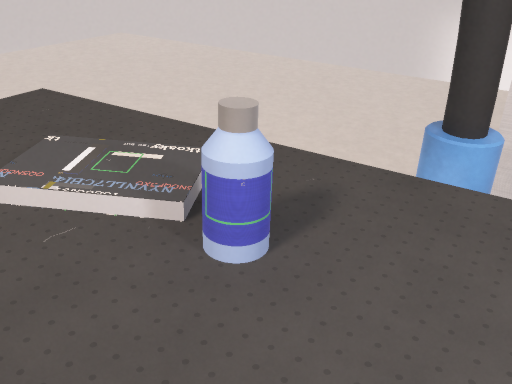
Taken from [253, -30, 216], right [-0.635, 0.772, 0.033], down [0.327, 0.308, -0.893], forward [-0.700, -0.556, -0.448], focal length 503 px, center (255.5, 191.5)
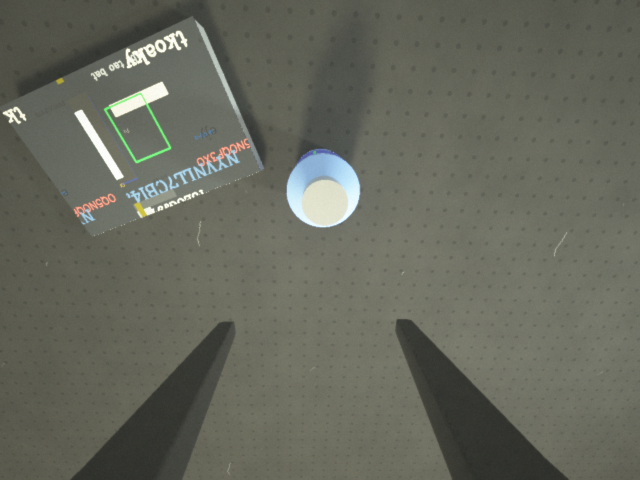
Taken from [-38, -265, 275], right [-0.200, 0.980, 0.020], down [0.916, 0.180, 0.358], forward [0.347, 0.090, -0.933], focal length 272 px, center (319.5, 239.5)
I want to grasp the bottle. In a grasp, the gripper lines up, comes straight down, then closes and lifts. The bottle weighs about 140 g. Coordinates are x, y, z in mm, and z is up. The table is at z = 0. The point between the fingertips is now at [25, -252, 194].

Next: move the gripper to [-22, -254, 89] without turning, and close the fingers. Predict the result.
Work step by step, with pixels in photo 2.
Open fingertips: [283, 164] and [370, 164]
Their height above the table: 89 mm
Way in: clear.
The fingers overlap it by 5 mm from their tips.
They meet a corner or a slope.
That's too steep for friction to hold.
Answer: It slips out as the fingers close.
